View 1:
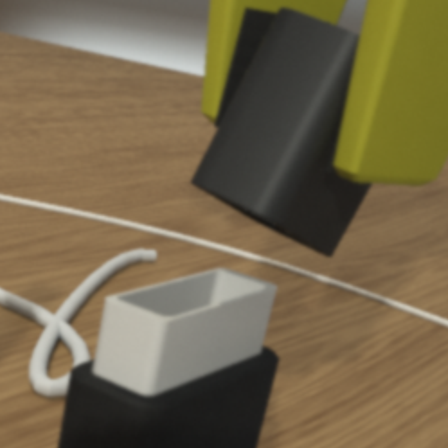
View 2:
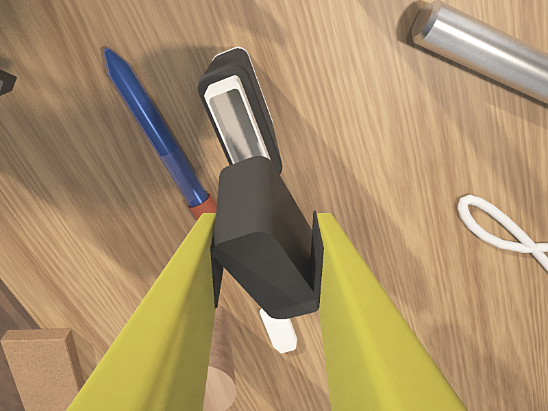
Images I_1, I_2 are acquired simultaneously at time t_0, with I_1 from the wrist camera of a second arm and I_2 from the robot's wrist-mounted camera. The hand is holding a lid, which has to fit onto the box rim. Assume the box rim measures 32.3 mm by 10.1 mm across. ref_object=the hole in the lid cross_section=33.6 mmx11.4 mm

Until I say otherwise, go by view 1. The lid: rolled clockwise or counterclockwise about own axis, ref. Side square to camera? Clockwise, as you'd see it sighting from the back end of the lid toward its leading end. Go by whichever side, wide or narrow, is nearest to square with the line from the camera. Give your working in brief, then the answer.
Across its leading end, its midline runs from (223, 203) to (308, 244)
Square to the camera, that would run from (220, 201) to (309, 245)
So it's rolled about 19° clockwise
So: clockwise
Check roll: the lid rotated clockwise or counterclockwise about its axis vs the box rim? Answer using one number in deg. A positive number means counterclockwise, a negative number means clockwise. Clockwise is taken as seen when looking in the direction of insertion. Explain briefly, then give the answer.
Across its leading end, its midline runs from (223, 203) to (308, 244)
Matched to the box rim, that would run from (224, 204) to (306, 243)
So it's rolled about 6° counterclockwise
So: 6
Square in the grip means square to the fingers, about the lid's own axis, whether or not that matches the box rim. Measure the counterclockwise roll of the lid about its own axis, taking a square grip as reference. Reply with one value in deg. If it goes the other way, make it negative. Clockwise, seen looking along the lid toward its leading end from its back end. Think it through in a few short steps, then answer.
Across its leading end, its midline runs from (223, 203) to (308, 244)
Square in the fingers, that would run from (233, 208) to (298, 239)
So it's rolled about 25° counterclockwise
So: 25
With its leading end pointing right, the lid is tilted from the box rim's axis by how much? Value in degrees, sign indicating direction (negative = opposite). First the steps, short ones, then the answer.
Leading end at (264, 223)
20 mm back along its center line: (330, 100)
If it were straight, that would be at (296, 89)
The difference has a component of 37.2 px right
At about 6.95 px/mm, that's 37.2 / 6.95 = 5.4 mm
Its back end leans asin(5.4 / 20) = 16° that way, so its leading end points left
So: -16
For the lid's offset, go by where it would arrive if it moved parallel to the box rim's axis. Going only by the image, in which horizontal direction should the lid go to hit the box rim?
Leftward
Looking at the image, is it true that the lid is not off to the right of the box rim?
No
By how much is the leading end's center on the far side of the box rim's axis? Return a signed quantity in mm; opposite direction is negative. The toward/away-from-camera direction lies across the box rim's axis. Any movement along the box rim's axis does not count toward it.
17.4
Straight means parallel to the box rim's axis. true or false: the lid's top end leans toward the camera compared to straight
false
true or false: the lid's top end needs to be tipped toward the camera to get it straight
true
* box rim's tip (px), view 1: (196, 292)
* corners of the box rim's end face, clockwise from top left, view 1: (101, 298), (222, 267), (280, 286), (163, 322)
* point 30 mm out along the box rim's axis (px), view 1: (243, 74)
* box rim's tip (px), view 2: (241, 140)
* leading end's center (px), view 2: (269, 206)
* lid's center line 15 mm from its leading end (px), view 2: (270, 246)
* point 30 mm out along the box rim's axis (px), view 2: (240, 179)
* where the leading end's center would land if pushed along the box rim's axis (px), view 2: (268, 195)
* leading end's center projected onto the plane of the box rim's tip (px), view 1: (253, 272)
